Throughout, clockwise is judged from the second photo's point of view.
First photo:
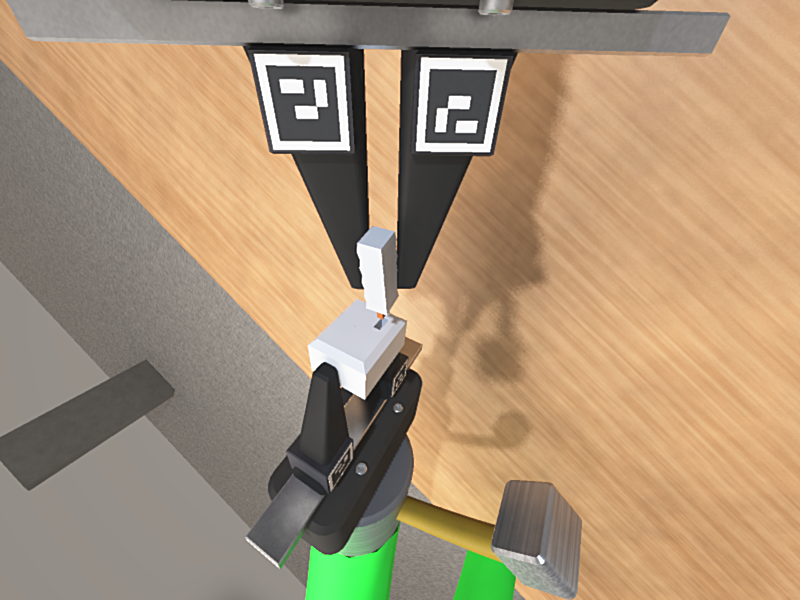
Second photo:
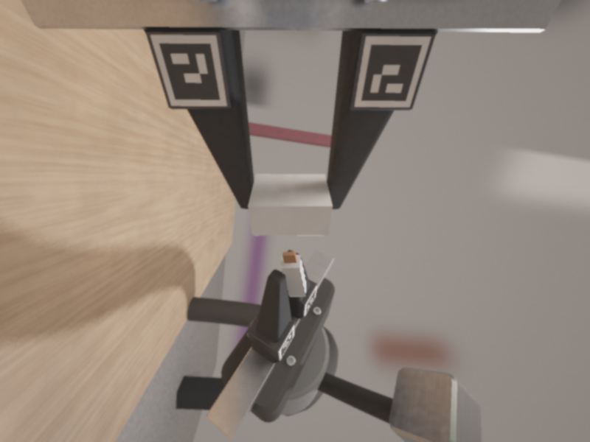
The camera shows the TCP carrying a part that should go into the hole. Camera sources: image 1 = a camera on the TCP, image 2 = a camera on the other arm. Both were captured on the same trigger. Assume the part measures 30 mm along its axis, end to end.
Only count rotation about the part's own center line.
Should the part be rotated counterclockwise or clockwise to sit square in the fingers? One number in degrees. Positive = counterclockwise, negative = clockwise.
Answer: -27
